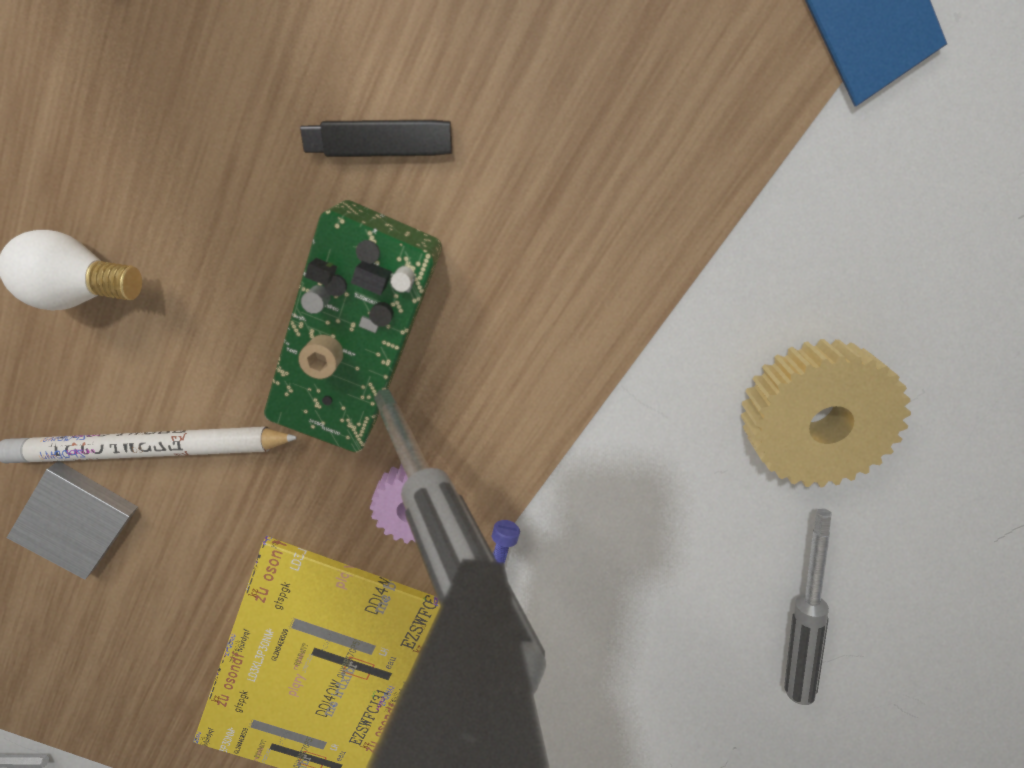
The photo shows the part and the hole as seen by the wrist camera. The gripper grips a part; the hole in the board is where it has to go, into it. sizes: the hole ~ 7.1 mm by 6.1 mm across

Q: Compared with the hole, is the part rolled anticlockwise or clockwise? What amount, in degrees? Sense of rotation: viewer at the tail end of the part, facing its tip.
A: Anticlockwise, 18 degrees

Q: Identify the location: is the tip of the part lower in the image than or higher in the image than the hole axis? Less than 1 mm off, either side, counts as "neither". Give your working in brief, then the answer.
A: Tip at (383, 396), hole at (317, 361)
Gap along the axis ≈ 4.6 mm
Pushed straight in, it lands at (386, 390)
Its miss has a component of 27.8 px toward the bottom of the picture
Scale that way ≈ 2.78 px/mm
Offset = 27.8 / 2.78 = 10.0 mm
So: Lower

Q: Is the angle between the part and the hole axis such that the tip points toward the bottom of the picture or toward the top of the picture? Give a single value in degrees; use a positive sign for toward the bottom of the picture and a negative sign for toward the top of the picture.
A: -3

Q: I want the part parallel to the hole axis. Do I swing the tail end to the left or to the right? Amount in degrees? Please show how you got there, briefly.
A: Tip at (383, 396)
50 mm back along its center line: (425, 487)
If it were straight, that would be at (338, 487)
The difference has a component of 81.7 px to the right
At about 3.91 px/mm, that's 81.7 / 3.91 = 20.9 mm
Its tail end leans asin(20.9 / 50) = 25° that way, so its tip points to the left
So: Left, 25 degrees
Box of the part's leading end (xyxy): [374, 388, 392, 404]
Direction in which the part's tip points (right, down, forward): [-0.39, -0.45, 0.80]
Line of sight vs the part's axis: 31 degrees
